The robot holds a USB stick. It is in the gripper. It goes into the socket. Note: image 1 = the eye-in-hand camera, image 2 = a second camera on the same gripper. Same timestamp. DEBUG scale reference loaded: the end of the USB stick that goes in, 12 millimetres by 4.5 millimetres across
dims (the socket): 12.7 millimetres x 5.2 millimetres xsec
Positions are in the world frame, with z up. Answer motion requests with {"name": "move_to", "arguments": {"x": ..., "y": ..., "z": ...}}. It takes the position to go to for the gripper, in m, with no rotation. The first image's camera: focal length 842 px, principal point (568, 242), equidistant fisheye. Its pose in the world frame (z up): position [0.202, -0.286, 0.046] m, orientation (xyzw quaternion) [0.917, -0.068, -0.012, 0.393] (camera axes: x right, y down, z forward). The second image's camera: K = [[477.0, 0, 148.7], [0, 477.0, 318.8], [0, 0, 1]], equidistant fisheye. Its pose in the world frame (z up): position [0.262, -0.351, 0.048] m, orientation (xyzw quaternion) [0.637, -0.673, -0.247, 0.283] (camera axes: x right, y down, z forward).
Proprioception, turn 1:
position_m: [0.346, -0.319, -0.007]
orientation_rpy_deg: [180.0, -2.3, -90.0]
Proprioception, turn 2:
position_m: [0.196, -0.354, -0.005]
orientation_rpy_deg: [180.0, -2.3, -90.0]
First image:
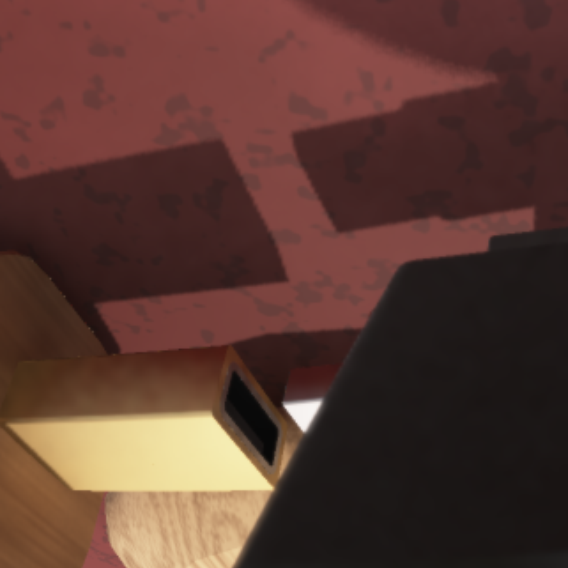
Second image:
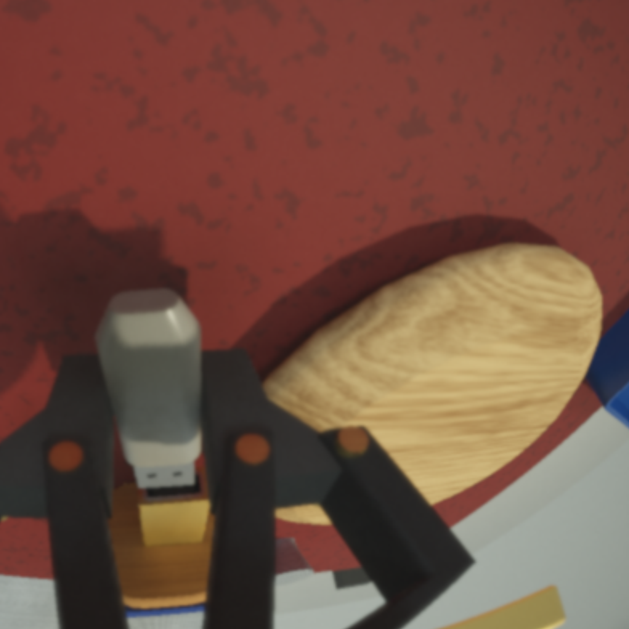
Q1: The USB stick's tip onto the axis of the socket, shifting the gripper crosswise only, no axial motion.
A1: {"name": "move_to", "arguments": {"x": 0.196, "y": -0.356, "z": -0.007}}

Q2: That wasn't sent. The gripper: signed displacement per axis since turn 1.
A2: [-0.150, -0.035, 0.002]

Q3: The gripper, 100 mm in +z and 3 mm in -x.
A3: {"name": "move_to", "arguments": {"x": 0.193, "y": -0.354, "z": 0.095}}

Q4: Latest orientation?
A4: [180.0, -2.3, -90.0]
